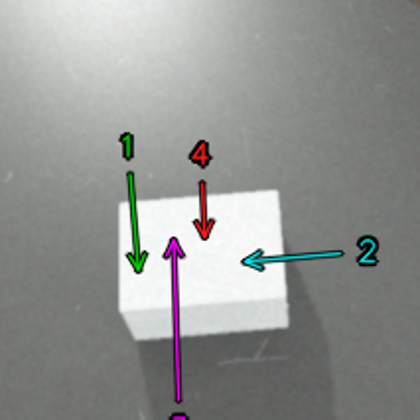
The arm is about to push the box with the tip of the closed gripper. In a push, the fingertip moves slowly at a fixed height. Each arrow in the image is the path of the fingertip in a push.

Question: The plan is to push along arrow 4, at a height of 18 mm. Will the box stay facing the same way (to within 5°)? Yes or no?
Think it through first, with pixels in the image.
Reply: The push goes from [202, 182] to [204, 237].
In the image, it goes mostly down.
The center of mass is at [205, 266].
The push's line passes through the center of mass.
Pushing down, through the center of mass, slides it with almost no turn.
Answer: Yes
